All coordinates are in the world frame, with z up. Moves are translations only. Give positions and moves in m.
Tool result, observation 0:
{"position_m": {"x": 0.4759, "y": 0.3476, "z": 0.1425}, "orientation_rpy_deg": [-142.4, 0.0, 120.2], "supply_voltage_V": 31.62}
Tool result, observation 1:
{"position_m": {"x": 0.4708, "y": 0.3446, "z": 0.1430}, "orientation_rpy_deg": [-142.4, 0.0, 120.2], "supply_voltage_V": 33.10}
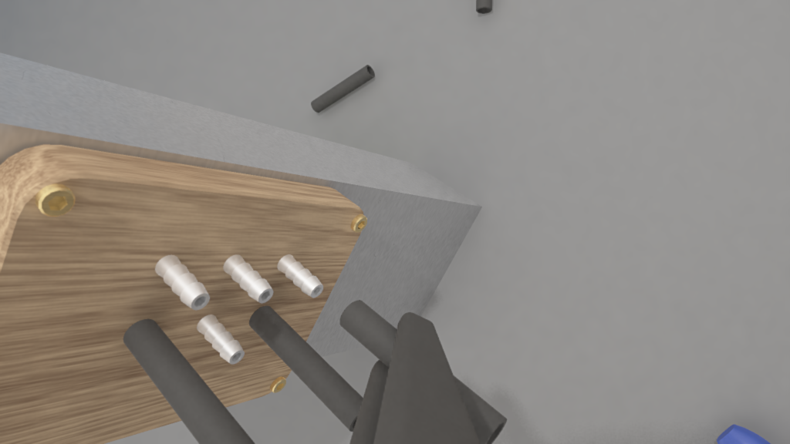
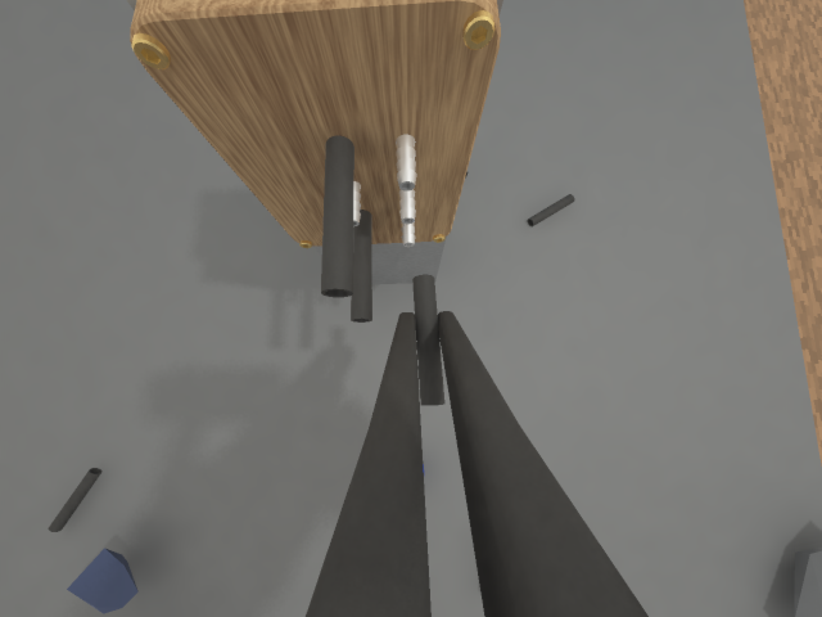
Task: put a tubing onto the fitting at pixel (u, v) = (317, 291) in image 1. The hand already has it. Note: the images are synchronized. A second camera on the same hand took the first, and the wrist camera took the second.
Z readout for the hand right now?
0.1430 m
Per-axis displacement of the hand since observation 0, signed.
{"x": -0.0051, "y": -0.0030, "z": 0.0005}
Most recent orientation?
[-142.4, 0.0, 120.2]
